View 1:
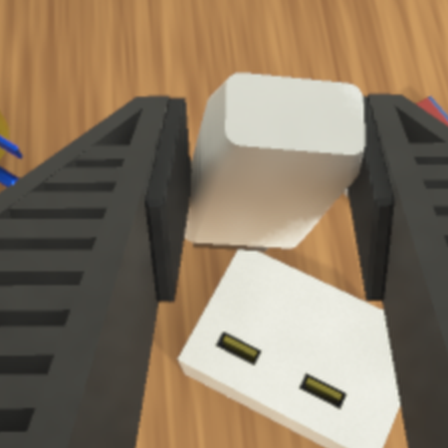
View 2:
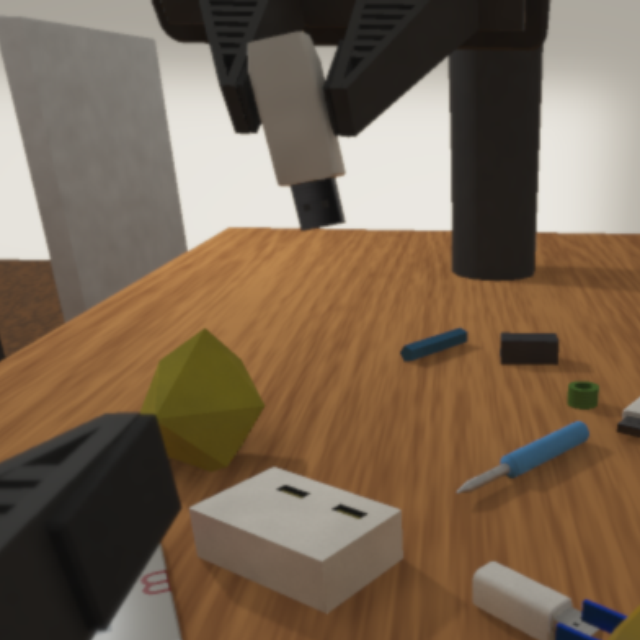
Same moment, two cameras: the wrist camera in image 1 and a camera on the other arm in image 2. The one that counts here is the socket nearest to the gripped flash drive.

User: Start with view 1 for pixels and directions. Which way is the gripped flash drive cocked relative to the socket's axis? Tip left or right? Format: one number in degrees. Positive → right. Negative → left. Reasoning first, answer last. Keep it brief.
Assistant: Tip at (229, 236)
30 mm back along its center line: (266, 169)
If it were straight, that would be at (217, 146)
The difference has a component of 48.6 px right
At about 8.02 px/mm, that's 48.6 / 8.02 = 6.1 mm
Its top leans asin(6.1 / 30) = 12° that way, so its tip points left
Answer: -12
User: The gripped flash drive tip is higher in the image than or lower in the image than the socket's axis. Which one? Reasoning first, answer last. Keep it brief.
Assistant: Tip at (229, 236), socket at (238, 348)
Gap along the axis ≈ 87.8 mm
Pushed straight in, it lands at (246, 359)
Its miss has a component of 11.1 px down in the image
Scale that way ≈ 3.72 px/mm
Offset = 11.1 / 3.72 = 3.0 mm
Answer: Lower
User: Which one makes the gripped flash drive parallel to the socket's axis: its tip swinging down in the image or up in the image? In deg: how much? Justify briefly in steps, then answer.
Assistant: Tip at (229, 236)
30 mm back along its center line: (266, 169)
If it were straight, that would be at (217, 146)
The difference has a component of 20.0 px down in the image
At about 7.07 px/mm, that's 20.0 / 7.07 = 2.8 mm
Its top leans asin(2.8 / 30) = 5° that way, so its tip points up in the image
Answer: Down, 5°
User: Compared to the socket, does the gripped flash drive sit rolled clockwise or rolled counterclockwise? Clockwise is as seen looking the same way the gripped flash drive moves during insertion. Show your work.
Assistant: Across its tip, its midline runs from (192, 234) to (266, 238)
Matched to the socket, that would run from (197, 218) to (262, 254)
So it's rolled about 27° counterclockwise
Answer: Counterclockwise
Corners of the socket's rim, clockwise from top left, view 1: (222, 330), (262, 350), (254, 366), (214, 345)
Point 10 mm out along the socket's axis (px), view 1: (236, 339)
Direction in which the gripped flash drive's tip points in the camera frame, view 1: [-0.19, 0.36, 0.91]
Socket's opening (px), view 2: (349, 511)
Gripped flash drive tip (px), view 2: (323, 227)
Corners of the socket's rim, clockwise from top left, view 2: (330, 509), (340, 503), (369, 513), (359, 519)
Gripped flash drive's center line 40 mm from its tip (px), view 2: (284, 66)
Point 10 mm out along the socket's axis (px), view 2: (347, 484)
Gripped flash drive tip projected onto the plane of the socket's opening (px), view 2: (345, 506)
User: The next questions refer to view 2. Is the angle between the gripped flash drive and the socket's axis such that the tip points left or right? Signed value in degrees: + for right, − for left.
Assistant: 10
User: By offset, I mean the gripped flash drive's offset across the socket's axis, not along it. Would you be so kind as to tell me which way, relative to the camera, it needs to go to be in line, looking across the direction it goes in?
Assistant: Toward the camera
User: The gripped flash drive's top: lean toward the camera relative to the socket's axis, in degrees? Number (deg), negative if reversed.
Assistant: -9
